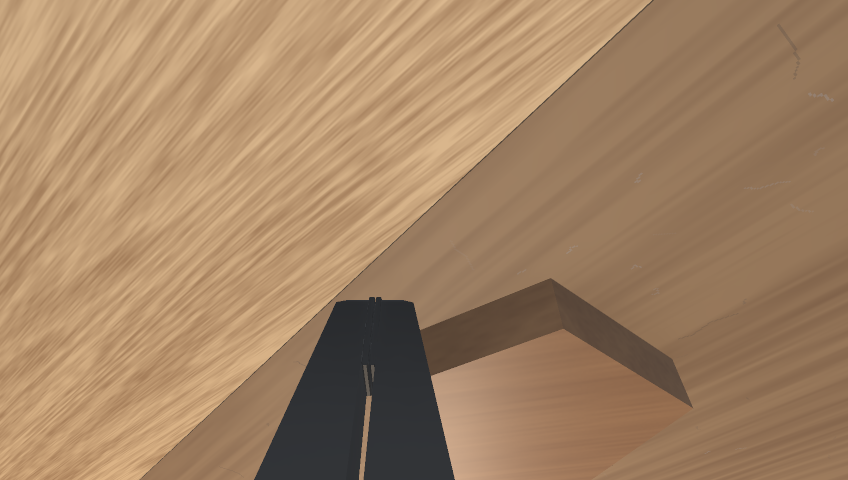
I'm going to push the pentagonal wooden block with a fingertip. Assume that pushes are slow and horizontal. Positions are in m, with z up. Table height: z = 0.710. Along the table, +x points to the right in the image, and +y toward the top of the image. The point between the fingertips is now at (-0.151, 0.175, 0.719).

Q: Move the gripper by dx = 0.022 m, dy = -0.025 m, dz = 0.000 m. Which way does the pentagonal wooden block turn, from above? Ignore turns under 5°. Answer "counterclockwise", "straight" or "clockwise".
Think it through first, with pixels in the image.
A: The push goes from (377, 313) to (476, 381).
In the image, it goes mostly right.
The center of mass is at (521, 403). Projected to the push's height, it's at (522, 411).
The push's line passes through the center of mass.
Pushing right, through the center of mass, slides it with almost no turn.
Answer: straight

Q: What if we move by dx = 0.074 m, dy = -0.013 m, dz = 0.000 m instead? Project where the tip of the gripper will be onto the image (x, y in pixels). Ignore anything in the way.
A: (710, 352)
